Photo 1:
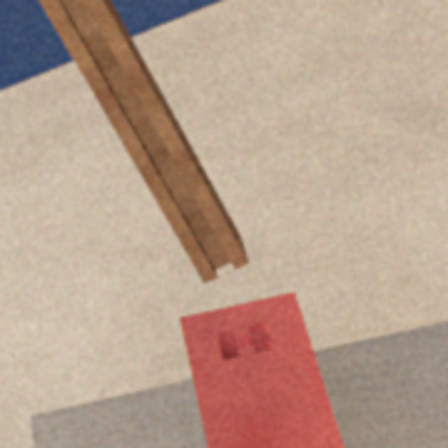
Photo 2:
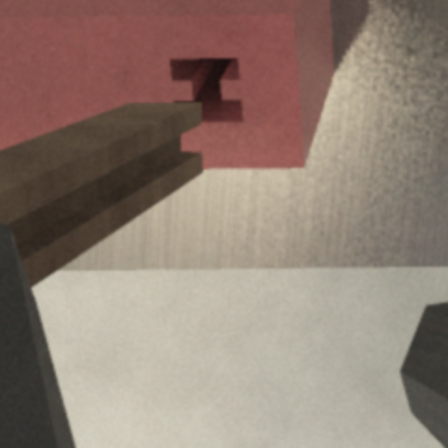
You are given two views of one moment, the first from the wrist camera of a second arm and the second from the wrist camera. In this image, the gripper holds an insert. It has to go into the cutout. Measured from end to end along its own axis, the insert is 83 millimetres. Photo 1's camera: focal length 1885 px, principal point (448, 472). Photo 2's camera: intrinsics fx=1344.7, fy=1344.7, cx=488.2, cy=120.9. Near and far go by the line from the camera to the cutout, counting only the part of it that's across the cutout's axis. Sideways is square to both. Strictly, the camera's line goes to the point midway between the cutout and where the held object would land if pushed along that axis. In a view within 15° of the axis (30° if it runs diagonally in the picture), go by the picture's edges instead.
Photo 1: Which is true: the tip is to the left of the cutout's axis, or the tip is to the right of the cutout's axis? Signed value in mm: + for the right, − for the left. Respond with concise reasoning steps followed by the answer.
Tip at (223, 260), cutout at (244, 341)
Gap along the axis ≈ 15.8 mm
Pushed straight in, it lands at (242, 345)
Its miss has a component of 3.0 px to the left
Scale that way ≈ 6.44 px/mm
Offset = 3.0 / 6.44 = 0.5 mm
Answer: -0.5
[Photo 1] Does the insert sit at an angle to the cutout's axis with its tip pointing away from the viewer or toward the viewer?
Away
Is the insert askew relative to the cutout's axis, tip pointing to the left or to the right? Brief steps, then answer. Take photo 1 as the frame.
Tip at (223, 260)
30 mm back along its center line: (132, 100)
If it were straight, that would be at (183, 81)
The difference has a component of 53.7 px to the left
At about 7.17 px/mm, that's 53.7 / 7.17 = 7.5 mm
Its tail end leans asin(7.5 / 30) = 14° that way, so its tip points to the right
Answer: Right
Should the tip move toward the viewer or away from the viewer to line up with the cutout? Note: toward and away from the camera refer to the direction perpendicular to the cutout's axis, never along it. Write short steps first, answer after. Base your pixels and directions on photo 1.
Photo 1: tip at (223, 260), cutout at (244, 341)
Photo 2: tip at (167, 137), cutout at (206, 90)
Let g be the gap along the axis, d the offset away from photo 1's camera, and s the offset to the right in photo 1
s ≈ -0.5 mm
In photo 1 it looks 12.5 mm out along the axis: 0.83 g + 0.56 d = 12.5
In photo 2 it looks -1.2 mm across the axis (right is positive): 0.86 d + 0.51 s = -1.2
Solving: g = 15.8 mm, d = -1.1 mm
Answer: Away
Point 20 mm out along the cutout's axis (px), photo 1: (220, 232)
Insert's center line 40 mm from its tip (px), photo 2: (28, 207)
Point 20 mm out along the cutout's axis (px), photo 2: (168, 157)
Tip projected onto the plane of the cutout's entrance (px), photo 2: (197, 86)
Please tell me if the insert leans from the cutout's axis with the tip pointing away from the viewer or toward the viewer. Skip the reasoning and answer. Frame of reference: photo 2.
Away
